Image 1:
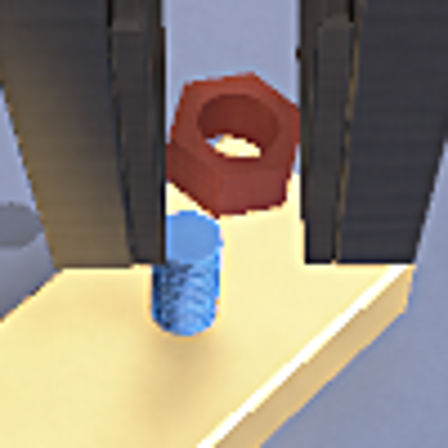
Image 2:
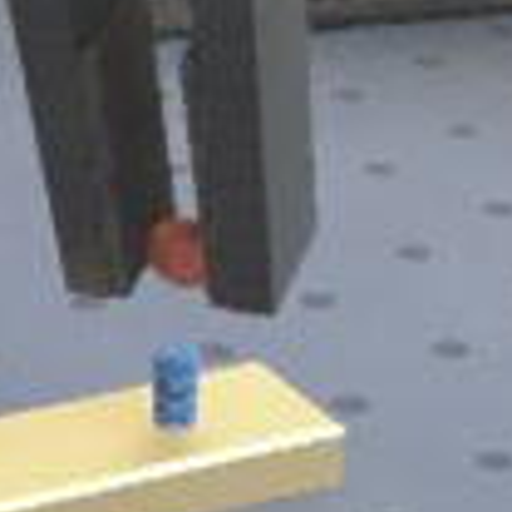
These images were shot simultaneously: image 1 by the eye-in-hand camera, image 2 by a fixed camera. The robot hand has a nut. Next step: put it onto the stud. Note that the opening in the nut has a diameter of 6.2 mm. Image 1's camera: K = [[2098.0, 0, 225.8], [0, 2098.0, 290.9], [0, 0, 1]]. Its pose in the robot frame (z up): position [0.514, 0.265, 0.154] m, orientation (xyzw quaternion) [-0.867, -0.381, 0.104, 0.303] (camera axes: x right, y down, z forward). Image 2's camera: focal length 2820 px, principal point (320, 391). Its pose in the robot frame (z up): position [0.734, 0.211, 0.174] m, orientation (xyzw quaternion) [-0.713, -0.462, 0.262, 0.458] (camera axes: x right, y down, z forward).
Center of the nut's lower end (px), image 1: (229, 168)
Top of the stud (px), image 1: (188, 236)
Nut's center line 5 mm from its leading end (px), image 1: (238, 125)
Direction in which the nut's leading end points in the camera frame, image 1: [-0.13, 0.60, 0.79]
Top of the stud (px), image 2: (177, 348)
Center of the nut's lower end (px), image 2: (192, 272)
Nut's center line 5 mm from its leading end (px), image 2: (196, 235)
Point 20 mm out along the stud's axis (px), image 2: (181, 202)
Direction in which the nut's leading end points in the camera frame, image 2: [-0.13, 0.88, 0.46]
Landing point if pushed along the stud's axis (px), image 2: (189, 362)
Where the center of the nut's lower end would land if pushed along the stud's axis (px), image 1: (221, 266)
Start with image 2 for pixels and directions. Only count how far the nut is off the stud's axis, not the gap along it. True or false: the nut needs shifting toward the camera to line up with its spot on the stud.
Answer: False
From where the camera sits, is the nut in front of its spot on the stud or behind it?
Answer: in front
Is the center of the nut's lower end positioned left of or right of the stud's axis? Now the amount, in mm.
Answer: 1.6 mm right
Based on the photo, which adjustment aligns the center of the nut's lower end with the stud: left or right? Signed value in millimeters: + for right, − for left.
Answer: -1.6
